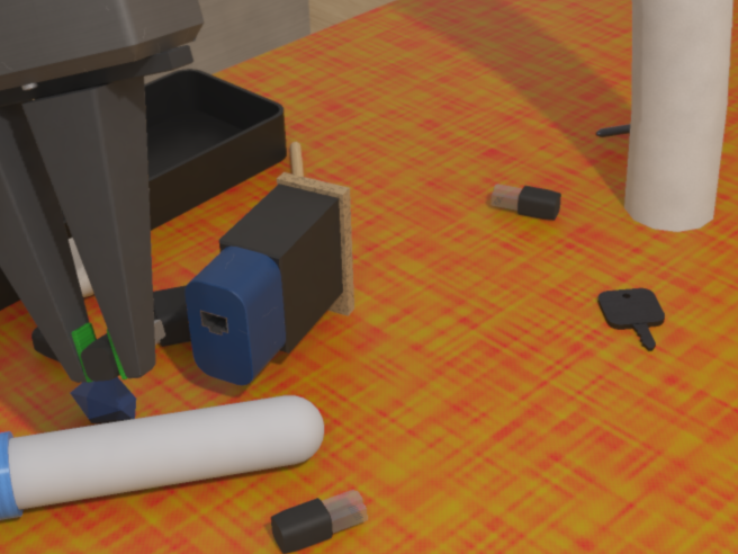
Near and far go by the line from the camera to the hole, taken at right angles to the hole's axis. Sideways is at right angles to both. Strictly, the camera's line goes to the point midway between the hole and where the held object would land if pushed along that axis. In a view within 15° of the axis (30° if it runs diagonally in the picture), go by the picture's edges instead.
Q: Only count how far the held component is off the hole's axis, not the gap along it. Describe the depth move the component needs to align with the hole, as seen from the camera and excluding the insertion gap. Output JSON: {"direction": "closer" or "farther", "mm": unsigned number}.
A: {"direction": "farther", "mm": 18.4}

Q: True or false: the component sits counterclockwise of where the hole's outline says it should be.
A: True.

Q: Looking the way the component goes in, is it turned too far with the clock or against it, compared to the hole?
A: Against it

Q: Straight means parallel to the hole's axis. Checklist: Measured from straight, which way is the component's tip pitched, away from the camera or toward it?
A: The tip is pitched 11° away from the camera.

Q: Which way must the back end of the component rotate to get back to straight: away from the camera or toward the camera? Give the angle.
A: Away from the camera, 11°

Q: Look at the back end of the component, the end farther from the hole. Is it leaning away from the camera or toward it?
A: Toward it

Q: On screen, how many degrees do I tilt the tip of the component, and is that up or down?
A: 6°, up

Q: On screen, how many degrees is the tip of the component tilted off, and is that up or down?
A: 6°, down

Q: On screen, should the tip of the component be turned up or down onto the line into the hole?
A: up

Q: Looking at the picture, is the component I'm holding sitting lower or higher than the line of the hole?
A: higher
